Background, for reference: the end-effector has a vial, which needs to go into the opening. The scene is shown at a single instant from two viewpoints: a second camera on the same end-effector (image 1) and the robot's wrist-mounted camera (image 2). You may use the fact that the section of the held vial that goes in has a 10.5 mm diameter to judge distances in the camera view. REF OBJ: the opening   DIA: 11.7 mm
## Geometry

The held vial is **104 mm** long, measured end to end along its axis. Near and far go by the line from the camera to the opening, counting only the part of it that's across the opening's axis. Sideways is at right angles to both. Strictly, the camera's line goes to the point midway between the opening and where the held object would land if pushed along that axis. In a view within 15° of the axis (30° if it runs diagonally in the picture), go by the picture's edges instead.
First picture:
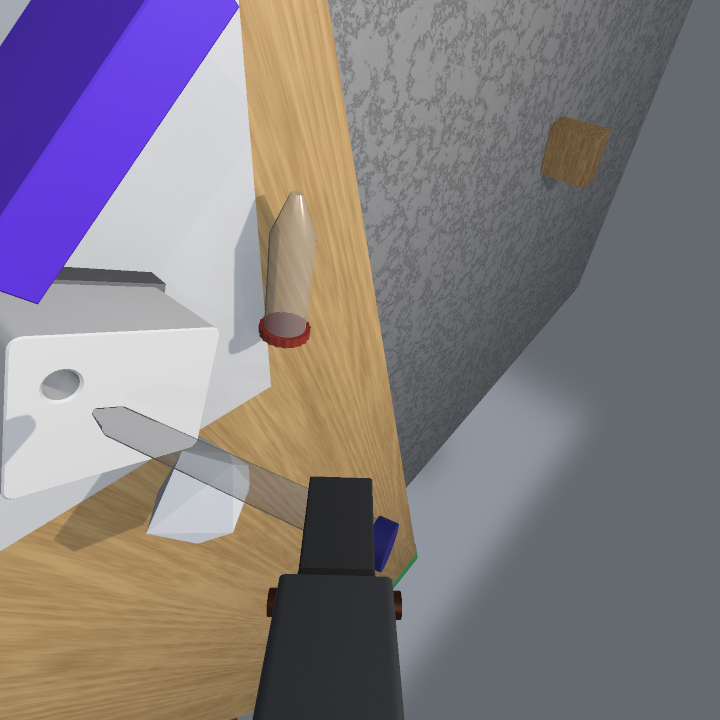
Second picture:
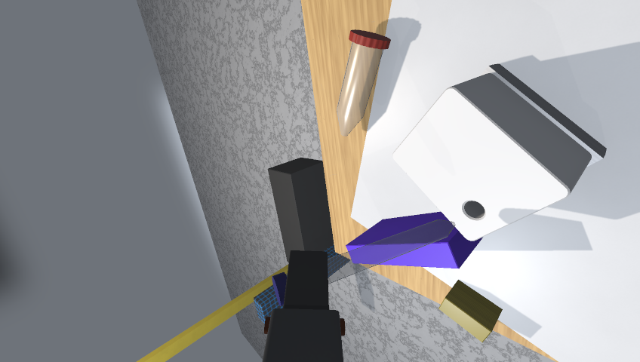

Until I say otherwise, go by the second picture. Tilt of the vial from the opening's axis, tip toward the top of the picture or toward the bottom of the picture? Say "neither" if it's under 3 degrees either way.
Down
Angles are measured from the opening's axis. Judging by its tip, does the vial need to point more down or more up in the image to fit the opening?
up
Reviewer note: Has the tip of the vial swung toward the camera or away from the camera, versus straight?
The tip has swung 3° toward the camera.
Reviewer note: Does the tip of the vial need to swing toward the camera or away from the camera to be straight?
The tip needs to swing 3° away from the camera.
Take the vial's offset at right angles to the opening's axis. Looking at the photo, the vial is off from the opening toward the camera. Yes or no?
No
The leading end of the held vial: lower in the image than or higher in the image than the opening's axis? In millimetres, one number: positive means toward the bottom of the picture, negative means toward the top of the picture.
-2.1
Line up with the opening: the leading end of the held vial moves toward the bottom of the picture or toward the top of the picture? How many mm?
2.1 mm down
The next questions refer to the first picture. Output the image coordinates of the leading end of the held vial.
(95, 412)
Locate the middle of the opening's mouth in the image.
(62, 386)
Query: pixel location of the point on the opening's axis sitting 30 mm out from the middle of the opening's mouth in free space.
(102, 430)
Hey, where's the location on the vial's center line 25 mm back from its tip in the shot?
(154, 438)
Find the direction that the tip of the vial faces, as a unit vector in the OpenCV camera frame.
[-0.91, -0.30, 0.30]
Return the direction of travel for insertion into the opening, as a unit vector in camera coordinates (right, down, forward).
[-0.75, -0.43, 0.50]
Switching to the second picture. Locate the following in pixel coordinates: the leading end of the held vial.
(453, 223)
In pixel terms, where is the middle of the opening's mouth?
(473, 210)
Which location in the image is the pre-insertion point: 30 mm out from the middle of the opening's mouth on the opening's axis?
(449, 234)
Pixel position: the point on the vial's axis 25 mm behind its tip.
(419, 236)
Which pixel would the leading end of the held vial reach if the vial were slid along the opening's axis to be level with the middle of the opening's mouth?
(469, 208)
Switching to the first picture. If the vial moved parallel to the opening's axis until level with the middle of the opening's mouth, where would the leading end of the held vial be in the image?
(69, 383)
